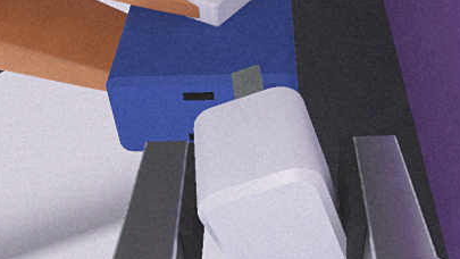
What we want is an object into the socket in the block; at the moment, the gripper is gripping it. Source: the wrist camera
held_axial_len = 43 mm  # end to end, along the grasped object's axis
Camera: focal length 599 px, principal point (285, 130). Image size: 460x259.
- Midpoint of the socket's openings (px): (201, 117)
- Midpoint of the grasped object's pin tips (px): (254, 91)
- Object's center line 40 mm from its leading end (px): (278, 228)
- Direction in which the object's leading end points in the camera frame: [-0.14, -0.67, 0.73]
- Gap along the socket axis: 1.8 mm
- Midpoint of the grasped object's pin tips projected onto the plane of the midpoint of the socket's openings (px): (254, 86)
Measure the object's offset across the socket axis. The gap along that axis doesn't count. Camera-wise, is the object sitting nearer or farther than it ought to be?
nearer
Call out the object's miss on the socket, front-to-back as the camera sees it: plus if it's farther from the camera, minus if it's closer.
-10.3 mm
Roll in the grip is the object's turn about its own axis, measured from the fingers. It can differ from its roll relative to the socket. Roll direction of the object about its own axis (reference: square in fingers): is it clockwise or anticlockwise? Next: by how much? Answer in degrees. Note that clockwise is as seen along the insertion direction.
Anticlockwise, 16.5°
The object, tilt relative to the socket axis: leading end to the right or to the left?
Left
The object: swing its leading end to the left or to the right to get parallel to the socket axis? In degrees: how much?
Right, 6.2°
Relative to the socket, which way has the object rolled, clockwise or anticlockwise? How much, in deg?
Anticlockwise, 16.6°
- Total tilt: 6.2°
